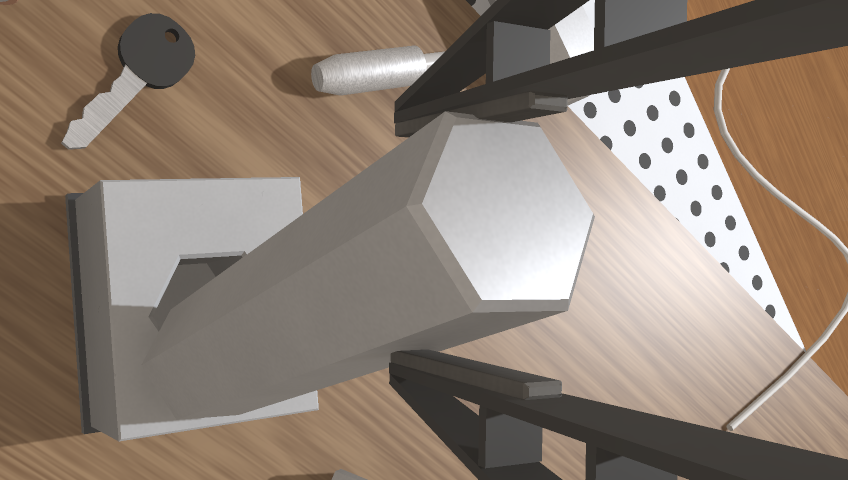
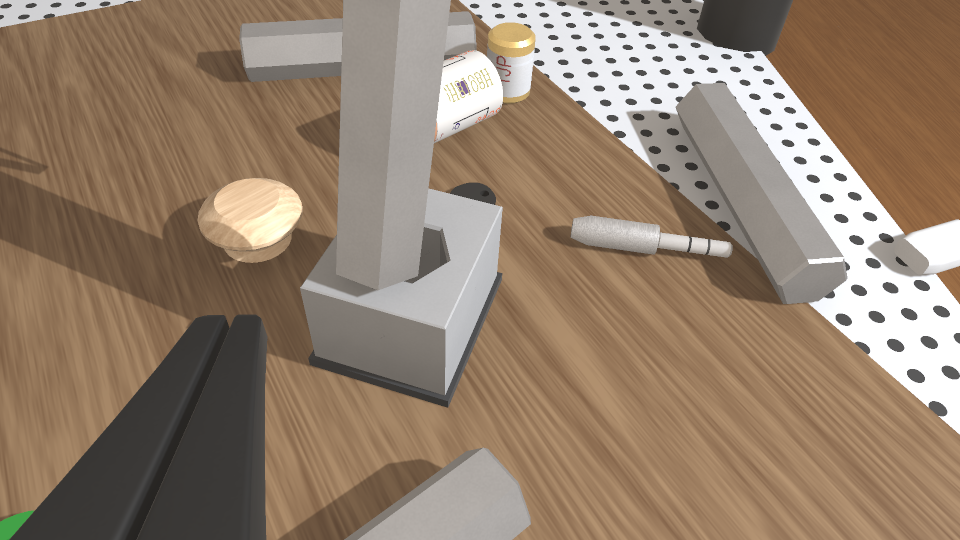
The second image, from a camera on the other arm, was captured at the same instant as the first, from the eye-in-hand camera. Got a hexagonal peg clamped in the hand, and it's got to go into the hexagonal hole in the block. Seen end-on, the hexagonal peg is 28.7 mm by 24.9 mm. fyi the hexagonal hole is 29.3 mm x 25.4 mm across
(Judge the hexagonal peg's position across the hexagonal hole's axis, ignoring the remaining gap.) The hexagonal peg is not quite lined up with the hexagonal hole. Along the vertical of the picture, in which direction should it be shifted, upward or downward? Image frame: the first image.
Upward

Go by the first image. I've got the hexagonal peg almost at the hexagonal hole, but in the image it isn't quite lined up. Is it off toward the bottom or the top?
bottom

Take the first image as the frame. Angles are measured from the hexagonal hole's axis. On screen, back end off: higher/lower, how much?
Higher, 11°

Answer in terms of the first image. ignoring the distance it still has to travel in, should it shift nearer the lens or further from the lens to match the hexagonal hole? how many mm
further from the lens, 3.2 mm

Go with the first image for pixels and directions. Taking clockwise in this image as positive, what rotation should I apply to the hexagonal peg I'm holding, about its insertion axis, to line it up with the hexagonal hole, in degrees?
-4°

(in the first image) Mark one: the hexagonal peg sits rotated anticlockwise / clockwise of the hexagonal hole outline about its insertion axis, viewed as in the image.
clockwise

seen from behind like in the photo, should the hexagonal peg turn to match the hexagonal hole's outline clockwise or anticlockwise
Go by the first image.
anticlockwise

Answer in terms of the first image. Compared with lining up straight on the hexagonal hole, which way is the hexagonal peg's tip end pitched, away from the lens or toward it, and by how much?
Toward the lens, 2°

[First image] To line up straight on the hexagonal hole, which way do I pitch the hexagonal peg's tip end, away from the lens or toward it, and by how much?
Away from the lens, 2°
